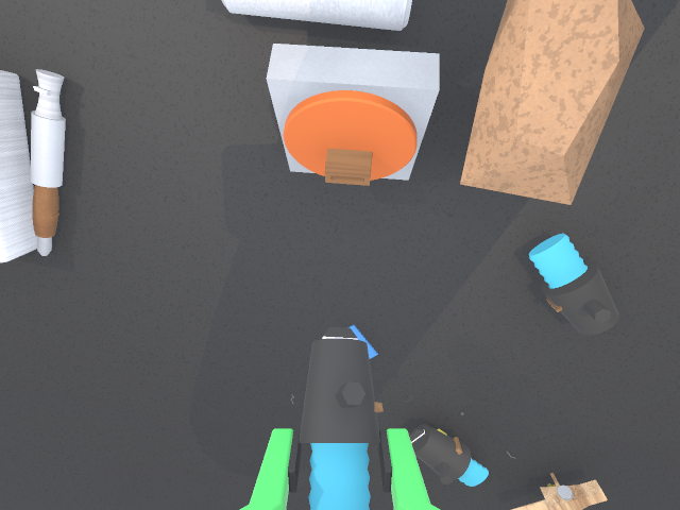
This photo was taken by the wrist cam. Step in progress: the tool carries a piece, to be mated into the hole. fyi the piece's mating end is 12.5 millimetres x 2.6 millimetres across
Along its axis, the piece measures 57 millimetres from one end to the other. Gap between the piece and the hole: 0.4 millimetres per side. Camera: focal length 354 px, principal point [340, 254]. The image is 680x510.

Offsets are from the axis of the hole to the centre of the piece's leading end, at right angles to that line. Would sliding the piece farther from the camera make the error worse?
Yes
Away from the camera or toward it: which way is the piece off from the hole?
away
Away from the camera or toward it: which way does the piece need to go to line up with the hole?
toward
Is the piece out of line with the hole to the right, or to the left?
right
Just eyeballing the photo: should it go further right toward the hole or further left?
It should go further left.
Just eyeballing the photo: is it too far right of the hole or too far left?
It's too far right.
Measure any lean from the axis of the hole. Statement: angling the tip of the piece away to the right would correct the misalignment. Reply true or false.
true
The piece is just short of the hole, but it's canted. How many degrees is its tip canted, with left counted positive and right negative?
+5°
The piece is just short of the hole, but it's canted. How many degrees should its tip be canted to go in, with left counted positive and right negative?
-5°
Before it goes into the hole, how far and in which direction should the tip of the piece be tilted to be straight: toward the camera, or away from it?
10° toward the camera
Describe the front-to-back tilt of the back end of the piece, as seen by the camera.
Leaning toward the camera
